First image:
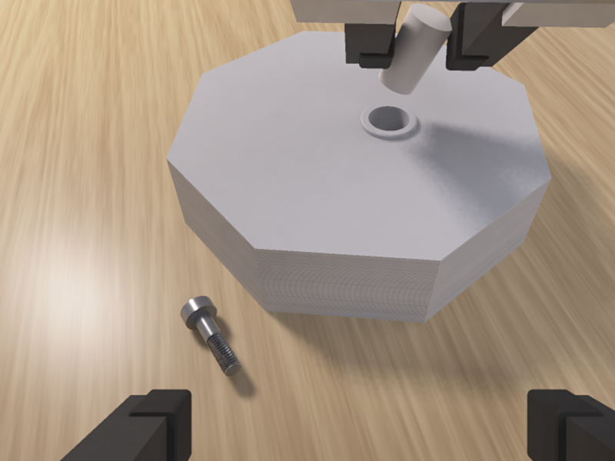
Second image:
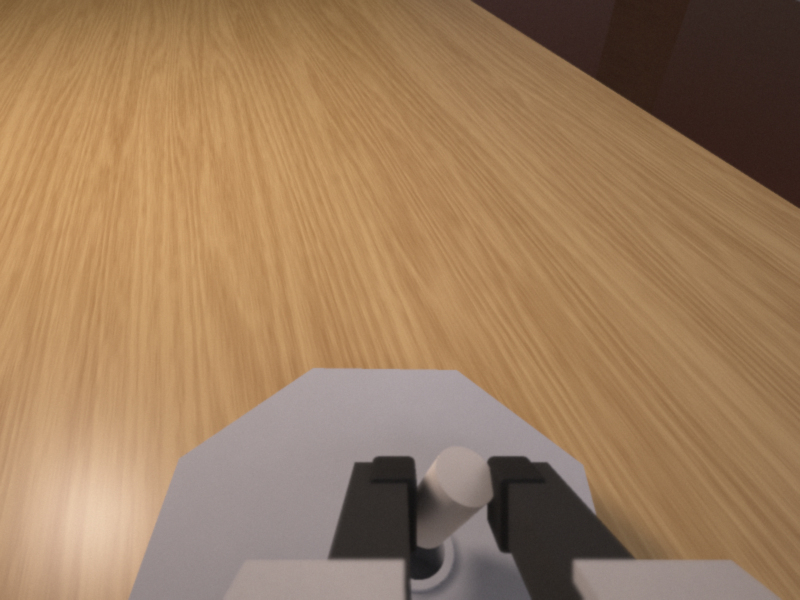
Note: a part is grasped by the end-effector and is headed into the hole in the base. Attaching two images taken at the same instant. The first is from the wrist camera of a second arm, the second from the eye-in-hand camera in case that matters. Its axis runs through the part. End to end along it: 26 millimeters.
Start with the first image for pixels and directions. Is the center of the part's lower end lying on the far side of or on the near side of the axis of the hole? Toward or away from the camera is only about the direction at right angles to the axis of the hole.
far side
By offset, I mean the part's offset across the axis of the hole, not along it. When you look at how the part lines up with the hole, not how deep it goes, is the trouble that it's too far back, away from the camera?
Yes
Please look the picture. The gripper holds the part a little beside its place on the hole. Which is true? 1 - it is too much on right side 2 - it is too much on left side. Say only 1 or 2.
1
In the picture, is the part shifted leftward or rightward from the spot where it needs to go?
It's shifted rightward.
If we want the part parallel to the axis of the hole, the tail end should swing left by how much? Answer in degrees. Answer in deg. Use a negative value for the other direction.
21
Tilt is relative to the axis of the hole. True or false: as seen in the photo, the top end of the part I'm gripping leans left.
False
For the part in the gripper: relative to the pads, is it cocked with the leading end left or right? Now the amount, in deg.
21 degrees left
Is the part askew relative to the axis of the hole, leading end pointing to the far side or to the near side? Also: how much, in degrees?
4 degrees to the near side
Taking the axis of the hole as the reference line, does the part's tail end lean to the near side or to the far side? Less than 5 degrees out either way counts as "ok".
ok
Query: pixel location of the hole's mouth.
(388, 118)
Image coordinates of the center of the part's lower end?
(396, 82)
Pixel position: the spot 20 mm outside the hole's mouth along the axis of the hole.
(394, 70)
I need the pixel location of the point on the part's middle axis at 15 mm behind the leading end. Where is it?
(416, 45)
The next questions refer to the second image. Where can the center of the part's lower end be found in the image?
(424, 522)
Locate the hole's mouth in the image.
(418, 551)
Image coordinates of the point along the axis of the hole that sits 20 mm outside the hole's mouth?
(420, 520)
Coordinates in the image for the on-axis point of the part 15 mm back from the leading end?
(447, 496)
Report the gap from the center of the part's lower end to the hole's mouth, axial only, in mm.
14
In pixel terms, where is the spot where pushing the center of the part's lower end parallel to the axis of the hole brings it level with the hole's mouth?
(422, 543)
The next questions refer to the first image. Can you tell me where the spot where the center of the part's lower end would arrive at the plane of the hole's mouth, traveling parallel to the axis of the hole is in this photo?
(392, 114)
